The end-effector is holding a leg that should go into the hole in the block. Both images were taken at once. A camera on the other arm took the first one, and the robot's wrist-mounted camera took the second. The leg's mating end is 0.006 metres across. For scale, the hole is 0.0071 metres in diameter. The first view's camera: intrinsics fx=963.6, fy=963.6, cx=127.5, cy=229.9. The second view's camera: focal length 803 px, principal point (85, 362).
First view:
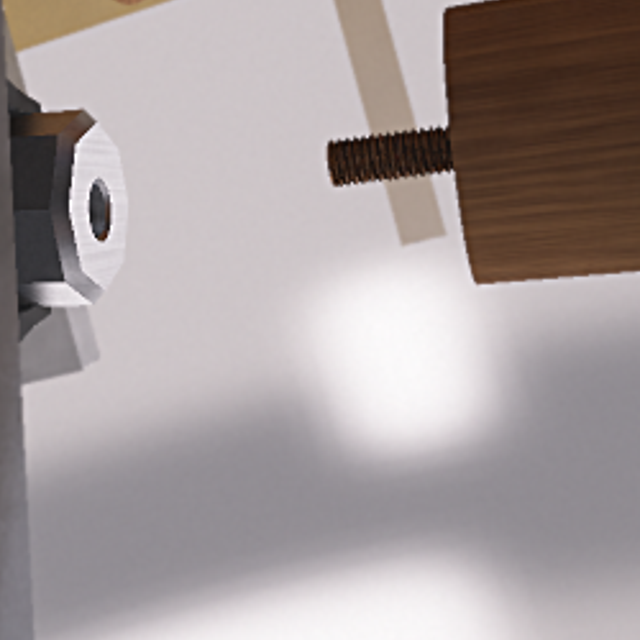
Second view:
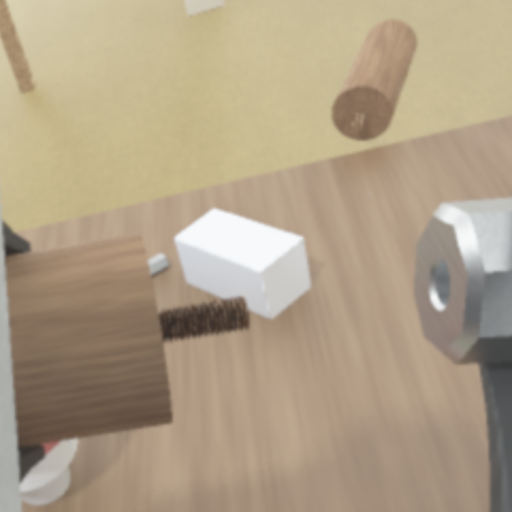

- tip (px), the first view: (331, 163)
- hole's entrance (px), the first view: (100, 210)
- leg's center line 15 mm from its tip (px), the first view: (462, 147)
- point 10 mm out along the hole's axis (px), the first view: (174, 206)
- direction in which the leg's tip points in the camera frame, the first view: [-0.91, 0.10, 0.40]
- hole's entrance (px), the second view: (439, 283)
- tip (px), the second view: (246, 312)
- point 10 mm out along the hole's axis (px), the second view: (374, 288)
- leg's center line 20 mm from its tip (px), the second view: (124, 333)
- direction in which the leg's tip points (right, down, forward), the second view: [0.98, -0.17, -0.04]
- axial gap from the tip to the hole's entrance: 30 mm
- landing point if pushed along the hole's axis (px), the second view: (430, 299)
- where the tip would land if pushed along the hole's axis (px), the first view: (102, 176)
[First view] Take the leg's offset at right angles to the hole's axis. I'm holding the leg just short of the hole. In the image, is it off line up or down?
up
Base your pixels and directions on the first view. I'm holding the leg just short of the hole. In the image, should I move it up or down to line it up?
down
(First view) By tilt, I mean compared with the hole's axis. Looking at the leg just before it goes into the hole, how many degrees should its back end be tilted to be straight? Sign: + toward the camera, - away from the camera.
-4°
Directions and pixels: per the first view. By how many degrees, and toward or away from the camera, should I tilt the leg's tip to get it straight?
4 degrees, toward the camera.
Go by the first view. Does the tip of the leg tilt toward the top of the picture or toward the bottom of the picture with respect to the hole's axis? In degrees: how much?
4 degrees down
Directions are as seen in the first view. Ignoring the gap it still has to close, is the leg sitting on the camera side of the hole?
No
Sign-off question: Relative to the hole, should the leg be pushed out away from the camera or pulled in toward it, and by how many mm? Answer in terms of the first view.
In toward the camera, 1 mm
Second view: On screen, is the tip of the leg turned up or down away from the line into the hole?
up
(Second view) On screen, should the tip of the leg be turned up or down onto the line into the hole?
down
